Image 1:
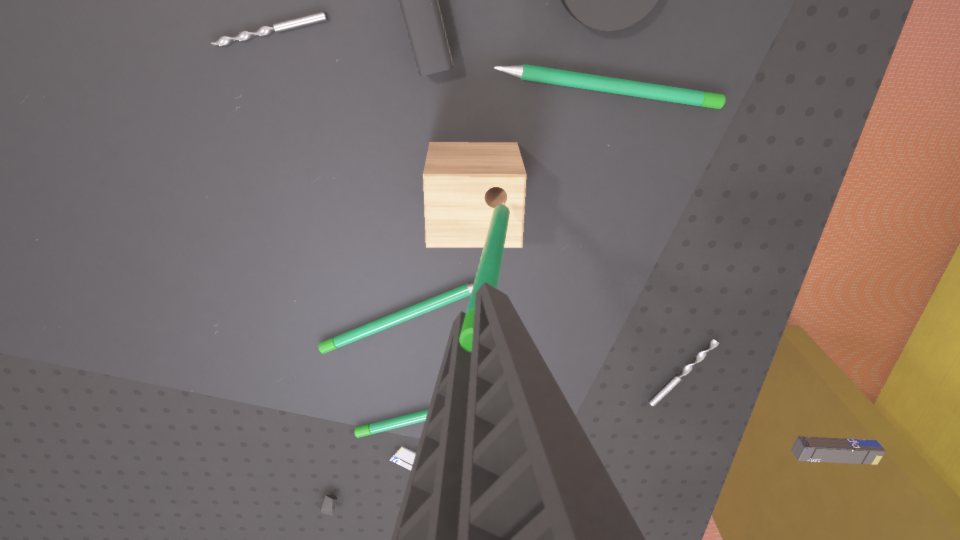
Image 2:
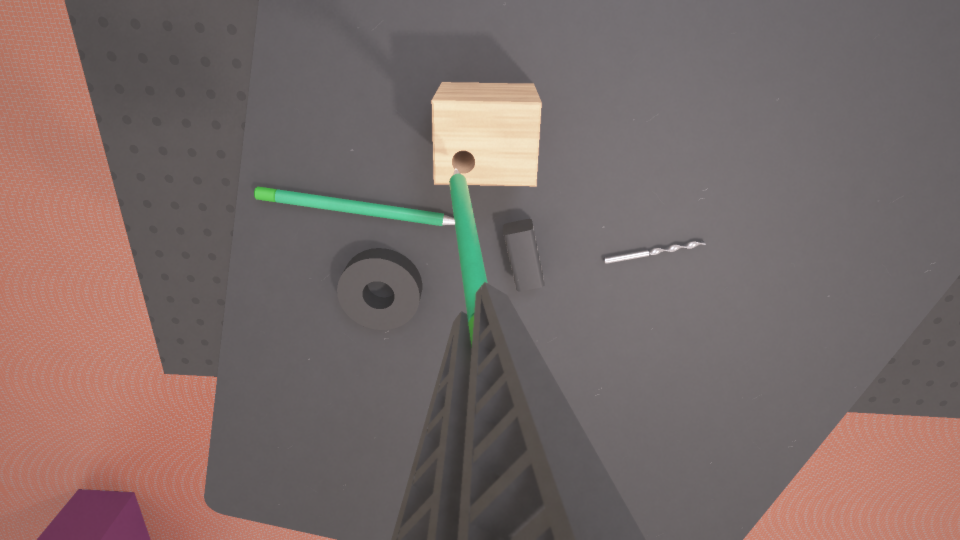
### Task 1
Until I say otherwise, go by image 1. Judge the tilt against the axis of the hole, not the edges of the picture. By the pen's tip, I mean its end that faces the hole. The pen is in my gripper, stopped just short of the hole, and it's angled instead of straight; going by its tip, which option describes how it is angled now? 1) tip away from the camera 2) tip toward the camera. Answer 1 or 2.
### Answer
1
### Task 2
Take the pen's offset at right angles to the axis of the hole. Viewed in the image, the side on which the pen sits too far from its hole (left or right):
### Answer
Right
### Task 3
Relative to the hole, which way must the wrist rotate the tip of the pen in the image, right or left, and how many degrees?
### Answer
Left, 6 degrees
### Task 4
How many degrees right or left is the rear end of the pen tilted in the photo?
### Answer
6° left.
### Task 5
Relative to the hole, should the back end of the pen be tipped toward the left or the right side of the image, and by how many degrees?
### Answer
Toward the right side, 6 degrees
